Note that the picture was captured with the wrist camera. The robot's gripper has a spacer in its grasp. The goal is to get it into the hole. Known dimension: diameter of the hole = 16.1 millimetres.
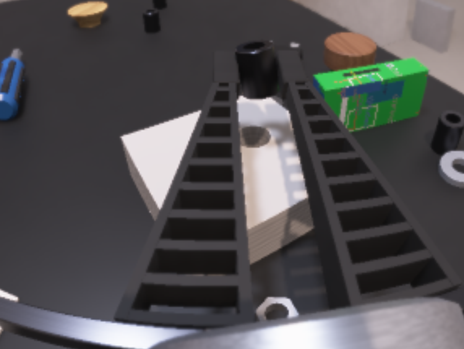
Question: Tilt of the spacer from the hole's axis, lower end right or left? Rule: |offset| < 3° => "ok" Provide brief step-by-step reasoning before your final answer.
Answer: Lower end at (260, 91)
20 mm back along its center line: (254, 46)
If it were straight, that would be at (260, 48)
The difference has a component of 6.6 px left
At about 2.5 px/mm, that's 6.6 / 2.5 = 2.6 mm
Its back end leans asin(2.6 / 20) = 7° that way, so its lower end points right
=> Right

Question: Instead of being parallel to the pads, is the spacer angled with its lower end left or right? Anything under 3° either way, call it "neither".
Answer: Right

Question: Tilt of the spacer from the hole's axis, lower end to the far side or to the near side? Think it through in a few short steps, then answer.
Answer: If it were straight, the spacer would be seen about 57° from end-on
It's seen about 66° from end-on
Its back end leans 66 - 57 = 9° to the far side, so its lower end points to the near side
=> Near side

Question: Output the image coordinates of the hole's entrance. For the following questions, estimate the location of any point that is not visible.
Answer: (253, 136)

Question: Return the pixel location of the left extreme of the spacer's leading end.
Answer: (242, 93)

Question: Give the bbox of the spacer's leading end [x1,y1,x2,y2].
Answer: [242, 83, 279, 99]

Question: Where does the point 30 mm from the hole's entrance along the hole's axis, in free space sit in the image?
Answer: (252, 80)

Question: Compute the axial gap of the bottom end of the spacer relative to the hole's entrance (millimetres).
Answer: 24.8 mm

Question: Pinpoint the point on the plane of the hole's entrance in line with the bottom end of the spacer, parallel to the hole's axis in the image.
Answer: (260, 136)

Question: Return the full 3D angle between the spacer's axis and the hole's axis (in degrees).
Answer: 11°
